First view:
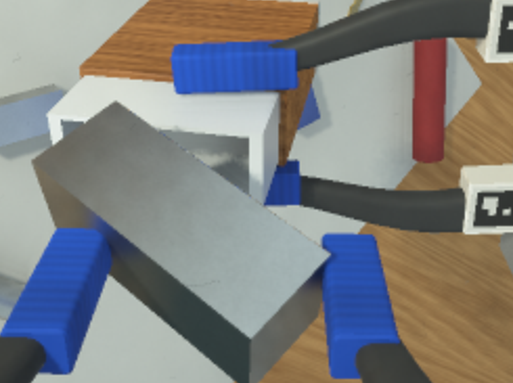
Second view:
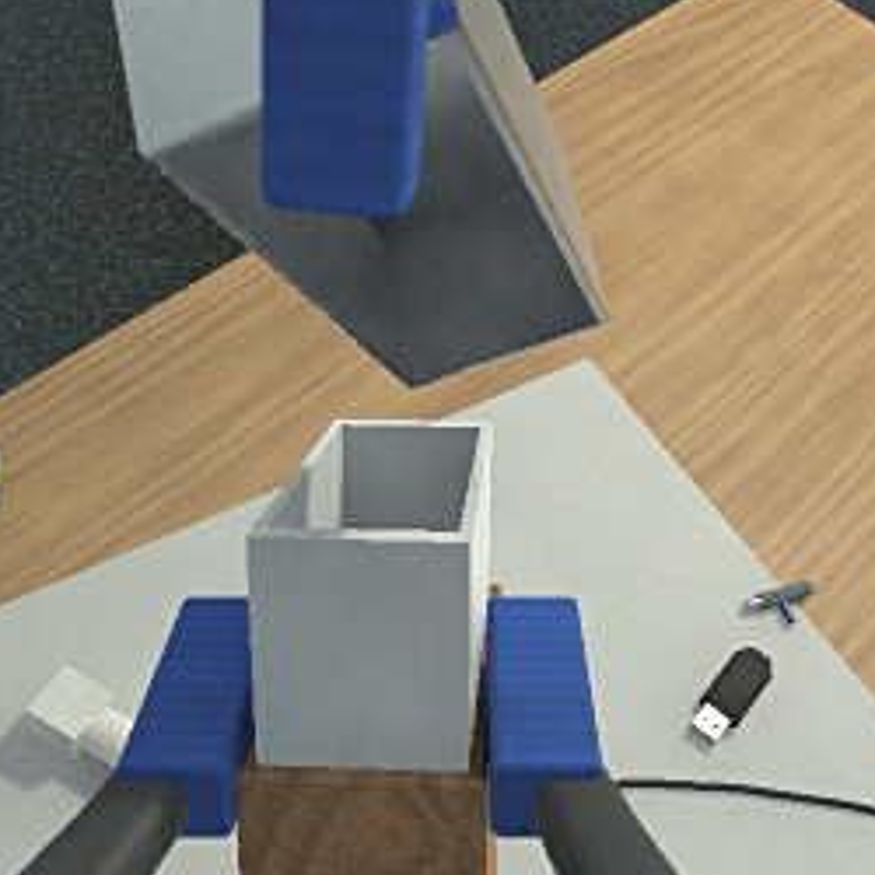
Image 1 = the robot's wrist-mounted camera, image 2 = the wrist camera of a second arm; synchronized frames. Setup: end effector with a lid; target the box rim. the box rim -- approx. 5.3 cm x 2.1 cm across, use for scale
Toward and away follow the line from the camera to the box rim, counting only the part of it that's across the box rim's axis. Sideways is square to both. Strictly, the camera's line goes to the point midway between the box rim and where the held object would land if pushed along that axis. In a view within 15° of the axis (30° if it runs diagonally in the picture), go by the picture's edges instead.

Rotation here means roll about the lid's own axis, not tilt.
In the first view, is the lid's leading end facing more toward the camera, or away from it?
Away
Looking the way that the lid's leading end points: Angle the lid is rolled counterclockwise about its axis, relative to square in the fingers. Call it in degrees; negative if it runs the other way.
-2
